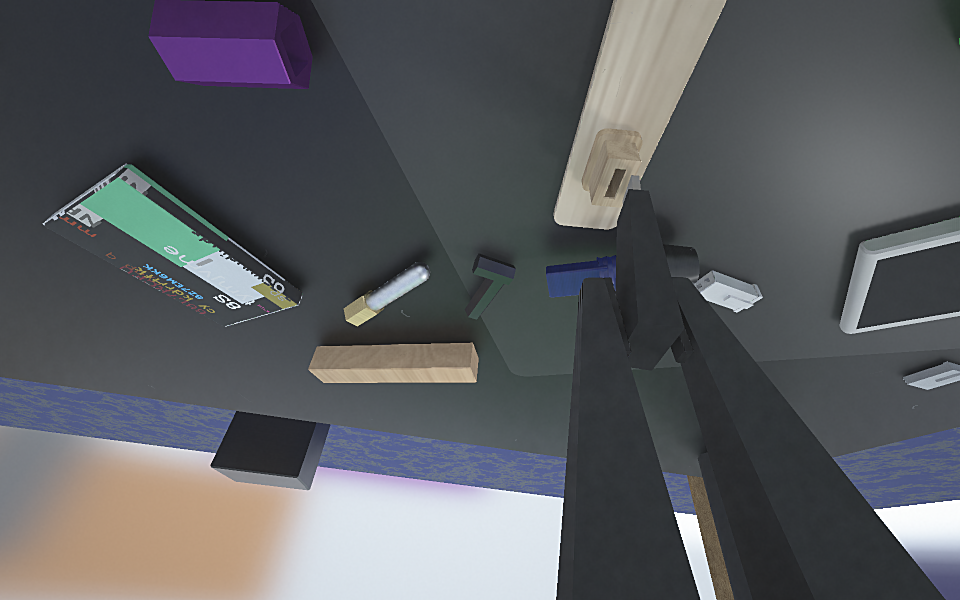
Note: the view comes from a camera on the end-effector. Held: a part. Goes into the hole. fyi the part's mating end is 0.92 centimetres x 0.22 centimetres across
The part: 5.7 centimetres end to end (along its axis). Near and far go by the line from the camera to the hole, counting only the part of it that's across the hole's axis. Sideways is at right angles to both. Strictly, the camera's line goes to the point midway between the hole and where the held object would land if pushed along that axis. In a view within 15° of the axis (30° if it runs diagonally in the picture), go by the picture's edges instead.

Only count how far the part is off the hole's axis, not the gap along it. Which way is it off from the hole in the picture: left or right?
Right
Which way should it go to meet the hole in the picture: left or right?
Left
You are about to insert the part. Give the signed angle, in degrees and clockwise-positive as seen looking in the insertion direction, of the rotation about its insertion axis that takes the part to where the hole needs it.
+5°
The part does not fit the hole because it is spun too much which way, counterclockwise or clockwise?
counterclockwise
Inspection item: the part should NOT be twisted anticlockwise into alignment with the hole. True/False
True
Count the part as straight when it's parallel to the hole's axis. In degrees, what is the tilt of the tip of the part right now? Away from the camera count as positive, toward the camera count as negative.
+3°
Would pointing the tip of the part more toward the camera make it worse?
No
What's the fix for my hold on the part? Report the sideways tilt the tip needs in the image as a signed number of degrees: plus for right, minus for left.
-5°
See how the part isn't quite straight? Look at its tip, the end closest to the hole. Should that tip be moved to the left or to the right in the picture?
Left
